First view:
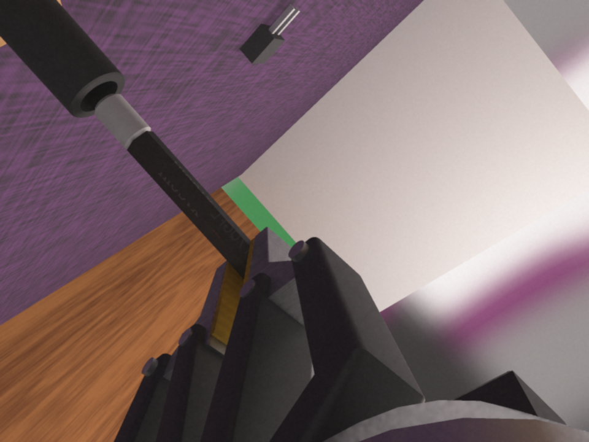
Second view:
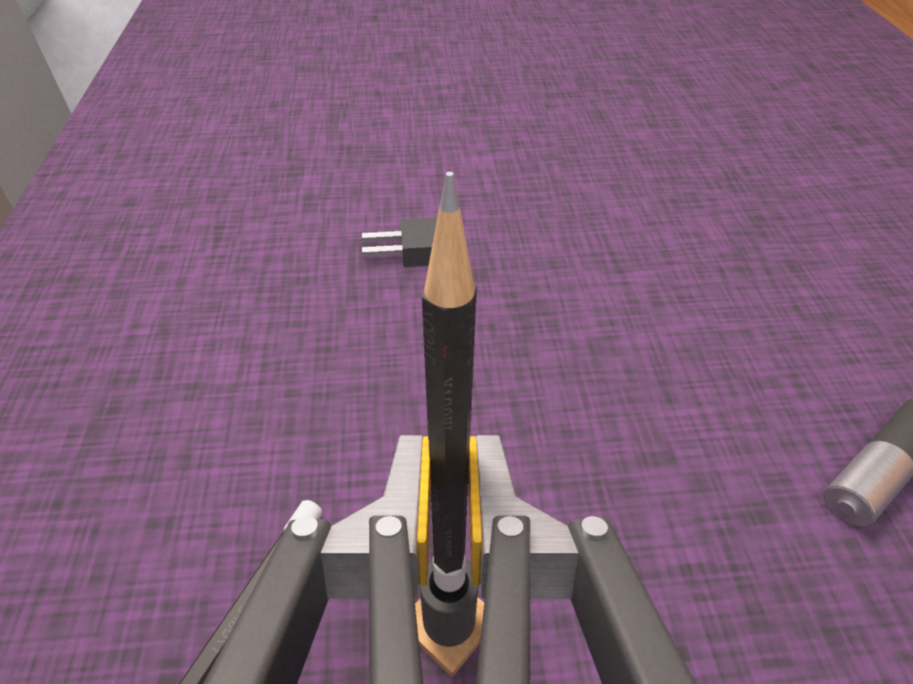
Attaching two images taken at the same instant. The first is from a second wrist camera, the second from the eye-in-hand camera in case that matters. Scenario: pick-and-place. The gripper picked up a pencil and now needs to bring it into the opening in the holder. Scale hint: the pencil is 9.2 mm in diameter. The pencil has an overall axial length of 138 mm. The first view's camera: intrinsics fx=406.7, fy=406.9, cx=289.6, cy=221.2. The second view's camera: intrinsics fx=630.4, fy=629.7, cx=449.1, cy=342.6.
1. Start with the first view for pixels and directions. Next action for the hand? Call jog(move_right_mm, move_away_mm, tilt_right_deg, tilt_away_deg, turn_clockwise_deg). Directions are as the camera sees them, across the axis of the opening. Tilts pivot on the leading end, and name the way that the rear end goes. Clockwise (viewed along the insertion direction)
jog(-0.2, -0.7, 0, 0, 0)
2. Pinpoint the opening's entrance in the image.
(99, 96)
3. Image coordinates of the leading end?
(106, 102)
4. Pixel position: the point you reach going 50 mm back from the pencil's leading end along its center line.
(226, 236)
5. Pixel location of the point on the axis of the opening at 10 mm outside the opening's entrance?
(124, 124)
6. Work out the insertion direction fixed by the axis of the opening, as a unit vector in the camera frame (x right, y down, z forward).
[-0.66, -0.75, -0.08]
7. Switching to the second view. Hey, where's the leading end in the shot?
(449, 577)
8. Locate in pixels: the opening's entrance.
(449, 582)
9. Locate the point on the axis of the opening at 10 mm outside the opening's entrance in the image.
(448, 569)
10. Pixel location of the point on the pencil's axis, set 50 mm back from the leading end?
(449, 495)
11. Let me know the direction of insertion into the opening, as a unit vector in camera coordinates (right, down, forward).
[0.00, 0.66, 0.75]
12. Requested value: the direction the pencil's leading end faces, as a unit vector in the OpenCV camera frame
[0.00, 0.66, 0.75]
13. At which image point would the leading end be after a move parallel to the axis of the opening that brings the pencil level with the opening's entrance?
(449, 579)
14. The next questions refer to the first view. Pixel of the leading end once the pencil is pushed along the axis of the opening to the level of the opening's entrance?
(100, 97)
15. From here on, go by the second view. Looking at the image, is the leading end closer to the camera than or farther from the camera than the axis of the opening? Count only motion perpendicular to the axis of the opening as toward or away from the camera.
Farther
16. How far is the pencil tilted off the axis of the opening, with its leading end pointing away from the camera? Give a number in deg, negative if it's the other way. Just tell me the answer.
0
